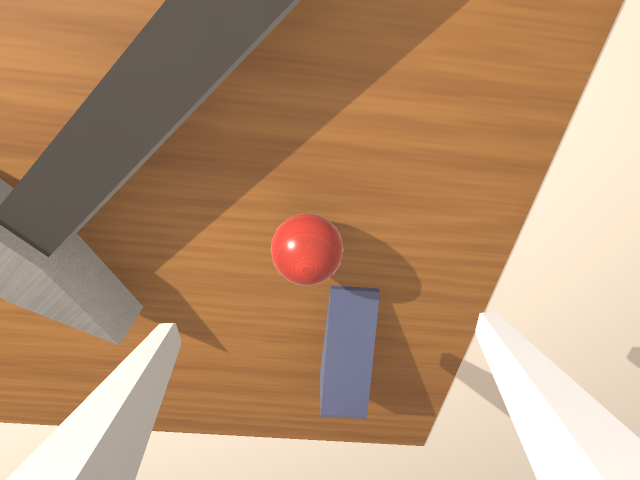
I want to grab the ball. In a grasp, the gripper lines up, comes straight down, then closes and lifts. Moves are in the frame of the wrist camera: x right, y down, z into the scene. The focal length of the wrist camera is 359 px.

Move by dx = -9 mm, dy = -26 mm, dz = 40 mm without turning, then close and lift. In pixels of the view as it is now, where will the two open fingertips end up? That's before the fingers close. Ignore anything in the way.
(195, 246) and (414, 238)

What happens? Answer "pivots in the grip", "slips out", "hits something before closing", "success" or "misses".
success

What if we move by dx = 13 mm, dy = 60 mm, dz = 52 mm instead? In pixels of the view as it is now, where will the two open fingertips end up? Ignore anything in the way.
(253, 433) and (456, 427)
